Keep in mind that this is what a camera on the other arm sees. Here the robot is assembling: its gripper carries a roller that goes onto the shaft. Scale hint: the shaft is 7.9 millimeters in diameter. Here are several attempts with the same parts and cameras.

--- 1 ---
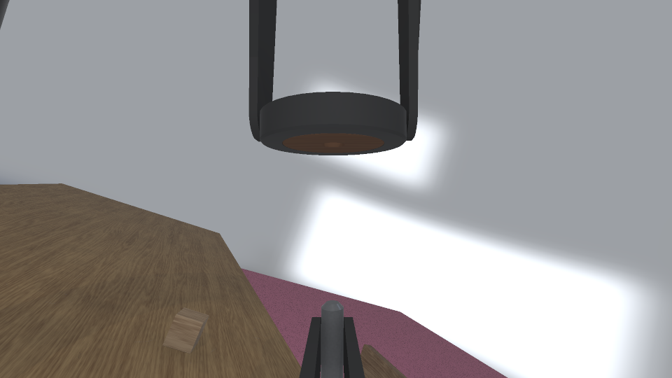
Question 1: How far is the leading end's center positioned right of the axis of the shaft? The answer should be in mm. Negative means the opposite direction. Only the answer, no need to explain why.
0

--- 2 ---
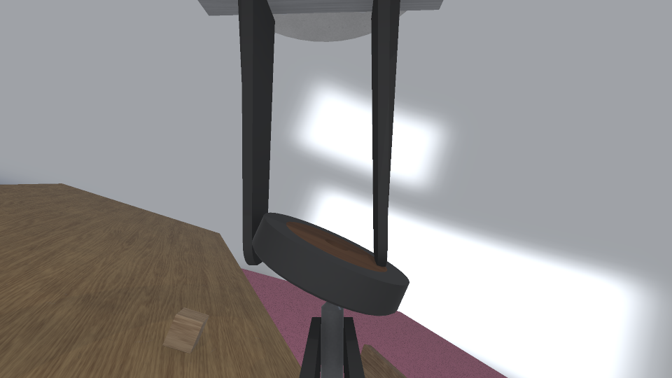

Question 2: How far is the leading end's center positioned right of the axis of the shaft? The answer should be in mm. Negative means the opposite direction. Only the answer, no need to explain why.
-3

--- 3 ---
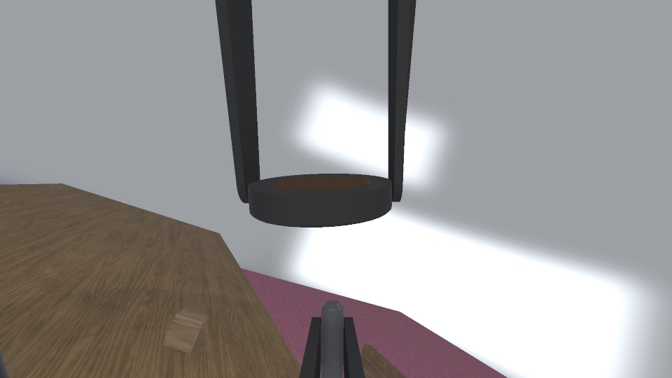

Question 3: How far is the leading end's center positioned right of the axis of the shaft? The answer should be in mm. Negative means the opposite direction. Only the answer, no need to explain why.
-4

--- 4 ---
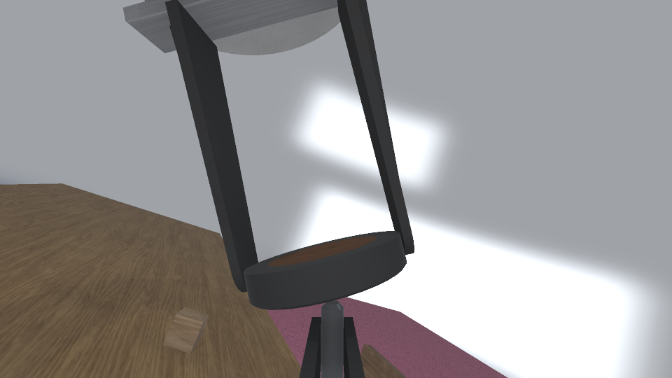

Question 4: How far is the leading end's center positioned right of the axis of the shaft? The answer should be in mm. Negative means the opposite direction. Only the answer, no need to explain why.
-1

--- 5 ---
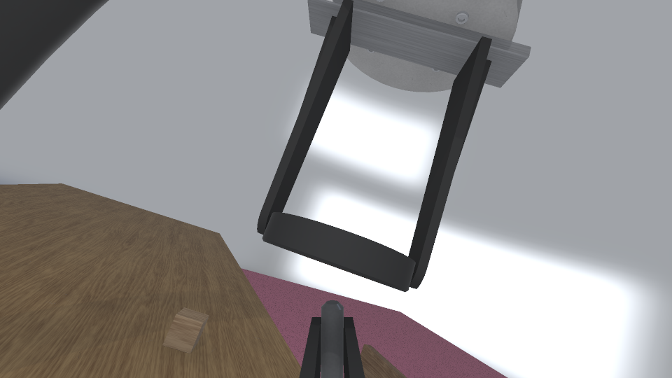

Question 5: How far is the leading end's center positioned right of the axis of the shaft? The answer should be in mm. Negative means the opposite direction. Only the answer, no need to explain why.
0

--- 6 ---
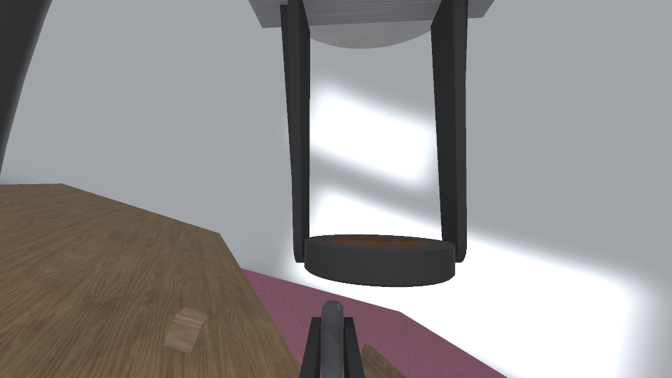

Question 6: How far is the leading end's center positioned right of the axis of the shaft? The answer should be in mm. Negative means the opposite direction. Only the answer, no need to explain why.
16

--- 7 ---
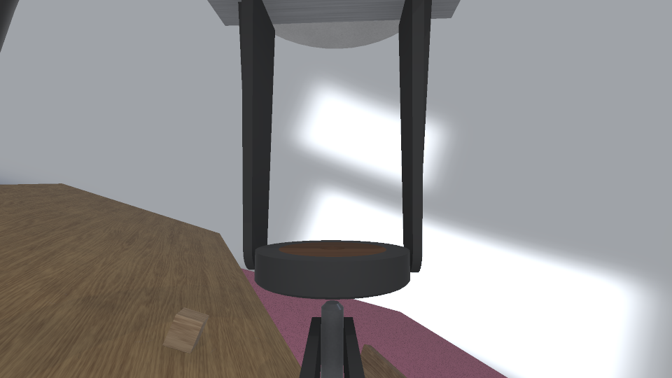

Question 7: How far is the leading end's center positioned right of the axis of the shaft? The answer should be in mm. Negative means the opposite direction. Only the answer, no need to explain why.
0

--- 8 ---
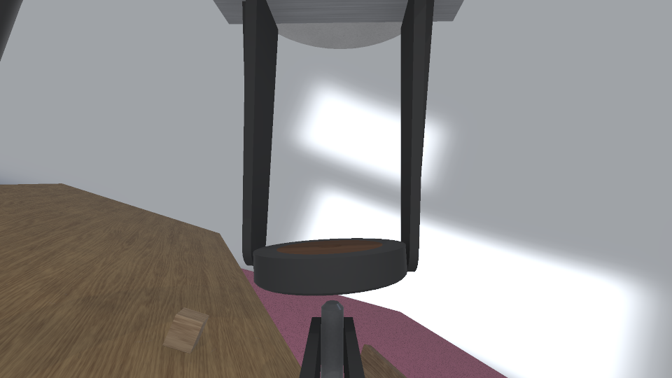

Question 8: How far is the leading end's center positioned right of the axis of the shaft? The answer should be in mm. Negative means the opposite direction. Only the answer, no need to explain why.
-1
